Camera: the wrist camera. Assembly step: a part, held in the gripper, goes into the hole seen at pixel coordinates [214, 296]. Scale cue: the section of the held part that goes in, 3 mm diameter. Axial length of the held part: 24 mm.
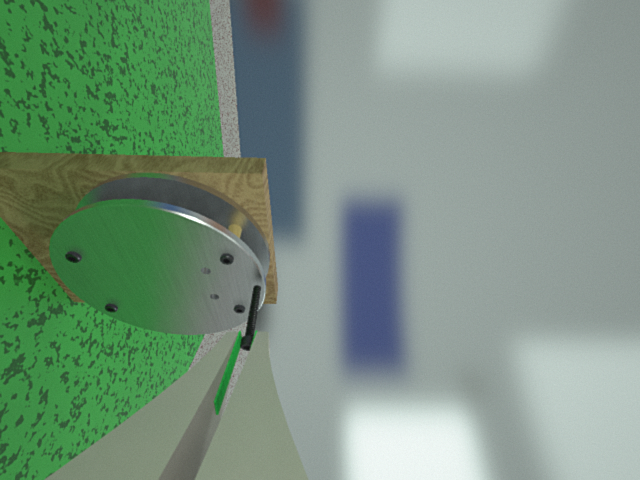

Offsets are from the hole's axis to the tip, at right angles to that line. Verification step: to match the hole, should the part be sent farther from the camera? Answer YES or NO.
YES
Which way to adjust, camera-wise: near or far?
Far.
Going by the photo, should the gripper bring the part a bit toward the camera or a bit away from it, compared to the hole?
A bit away from the camera, 14 mm.
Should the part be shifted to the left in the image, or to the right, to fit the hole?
It should be shifted to the left.
